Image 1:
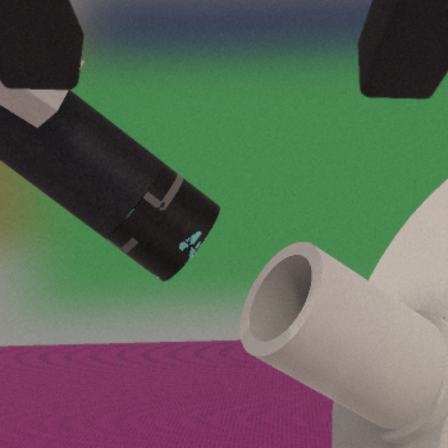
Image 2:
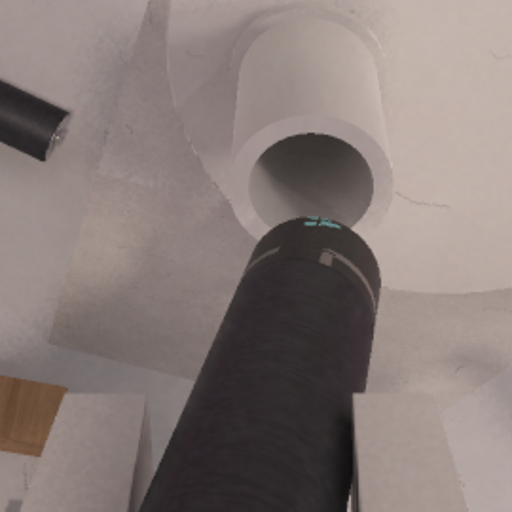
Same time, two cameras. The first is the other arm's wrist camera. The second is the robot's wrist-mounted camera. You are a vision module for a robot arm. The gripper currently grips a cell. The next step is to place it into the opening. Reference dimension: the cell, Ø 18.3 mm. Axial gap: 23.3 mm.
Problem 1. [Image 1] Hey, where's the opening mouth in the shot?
(279, 296)
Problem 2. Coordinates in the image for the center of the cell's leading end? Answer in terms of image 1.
(192, 243)
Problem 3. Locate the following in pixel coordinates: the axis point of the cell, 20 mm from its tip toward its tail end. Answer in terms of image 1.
(111, 182)
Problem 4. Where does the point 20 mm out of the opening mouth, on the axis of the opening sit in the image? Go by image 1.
(205, 251)
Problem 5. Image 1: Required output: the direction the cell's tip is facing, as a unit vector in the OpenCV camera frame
[0.77, 0.62, 0.14]
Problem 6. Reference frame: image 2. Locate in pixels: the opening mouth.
(311, 188)
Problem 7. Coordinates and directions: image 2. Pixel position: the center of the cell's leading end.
(314, 278)
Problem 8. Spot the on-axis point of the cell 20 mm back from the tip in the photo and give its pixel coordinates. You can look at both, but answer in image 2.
(293, 350)
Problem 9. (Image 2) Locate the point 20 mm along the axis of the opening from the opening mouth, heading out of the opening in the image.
(313, 263)
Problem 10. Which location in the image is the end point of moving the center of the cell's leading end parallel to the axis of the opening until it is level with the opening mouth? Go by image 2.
(311, 188)
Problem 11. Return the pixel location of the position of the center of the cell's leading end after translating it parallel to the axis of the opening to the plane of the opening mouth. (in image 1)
(279, 297)
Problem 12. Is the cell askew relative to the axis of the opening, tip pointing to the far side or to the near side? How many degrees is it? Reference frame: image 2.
12° to the far side
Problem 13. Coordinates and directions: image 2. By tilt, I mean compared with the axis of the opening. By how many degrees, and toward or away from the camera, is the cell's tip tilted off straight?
12 degrees, away from the camera.
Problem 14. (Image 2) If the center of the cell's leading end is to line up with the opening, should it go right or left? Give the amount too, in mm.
0.1 mm left
